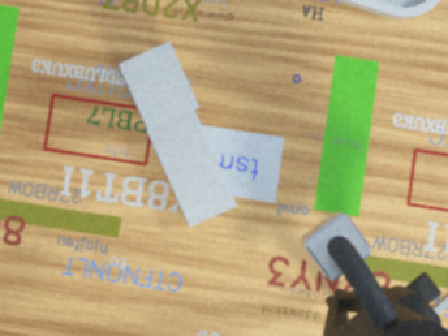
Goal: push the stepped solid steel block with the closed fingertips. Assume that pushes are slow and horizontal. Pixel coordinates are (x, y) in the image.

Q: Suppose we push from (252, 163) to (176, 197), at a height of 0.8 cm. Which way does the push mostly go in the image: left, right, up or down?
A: left

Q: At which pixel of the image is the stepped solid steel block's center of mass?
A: (166, 109)

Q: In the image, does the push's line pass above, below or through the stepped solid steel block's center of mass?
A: Below it

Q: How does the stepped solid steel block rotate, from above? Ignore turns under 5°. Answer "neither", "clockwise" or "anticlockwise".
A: clockwise
